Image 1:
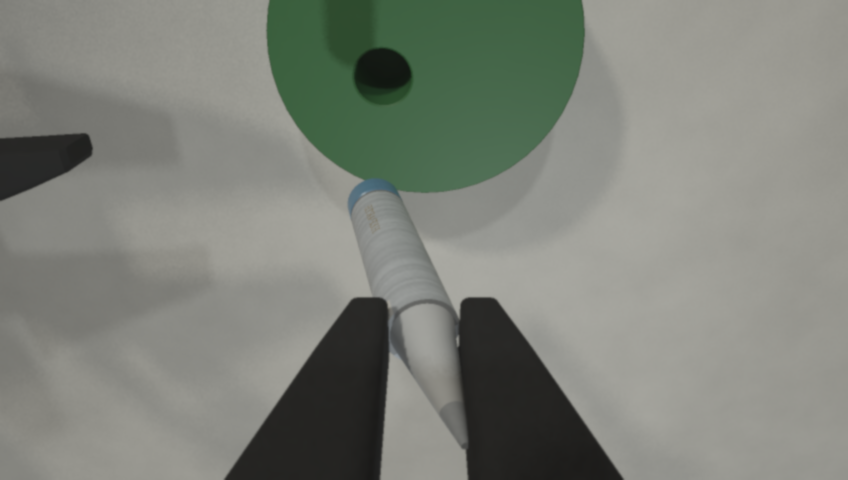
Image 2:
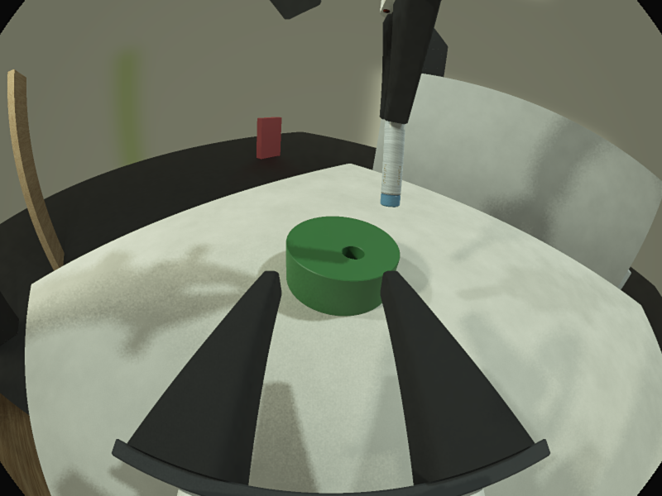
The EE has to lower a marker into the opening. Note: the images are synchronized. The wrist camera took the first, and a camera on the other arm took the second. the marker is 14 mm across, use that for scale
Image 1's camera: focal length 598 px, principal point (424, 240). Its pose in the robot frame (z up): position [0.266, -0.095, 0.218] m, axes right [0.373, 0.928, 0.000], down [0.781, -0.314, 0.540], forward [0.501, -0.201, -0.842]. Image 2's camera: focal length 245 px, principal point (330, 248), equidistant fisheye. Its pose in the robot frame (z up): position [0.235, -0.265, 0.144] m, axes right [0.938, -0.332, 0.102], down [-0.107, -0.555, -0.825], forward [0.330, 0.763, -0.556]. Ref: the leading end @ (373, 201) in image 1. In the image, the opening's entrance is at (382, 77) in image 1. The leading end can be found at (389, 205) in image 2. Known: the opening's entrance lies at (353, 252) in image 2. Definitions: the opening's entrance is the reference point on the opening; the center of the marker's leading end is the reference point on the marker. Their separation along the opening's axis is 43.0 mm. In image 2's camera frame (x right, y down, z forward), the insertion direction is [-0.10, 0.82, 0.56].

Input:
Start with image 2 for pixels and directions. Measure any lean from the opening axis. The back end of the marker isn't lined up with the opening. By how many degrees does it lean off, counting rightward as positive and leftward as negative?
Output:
-6.9°
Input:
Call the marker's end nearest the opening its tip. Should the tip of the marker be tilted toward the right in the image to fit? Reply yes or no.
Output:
no
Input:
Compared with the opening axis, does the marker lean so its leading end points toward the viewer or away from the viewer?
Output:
Toward
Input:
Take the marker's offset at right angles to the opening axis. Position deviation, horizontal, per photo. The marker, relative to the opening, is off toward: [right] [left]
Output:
Right
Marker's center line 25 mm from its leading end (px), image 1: (390, 246)
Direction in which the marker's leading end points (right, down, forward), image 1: [-0.22, -0.46, 0.86]
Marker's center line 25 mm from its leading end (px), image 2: (392, 170)
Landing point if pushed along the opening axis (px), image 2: (377, 255)
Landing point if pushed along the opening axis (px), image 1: (382, 137)
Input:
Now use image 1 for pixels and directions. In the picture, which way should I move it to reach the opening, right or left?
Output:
left
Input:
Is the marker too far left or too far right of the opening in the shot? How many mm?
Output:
Right, 3.1 mm
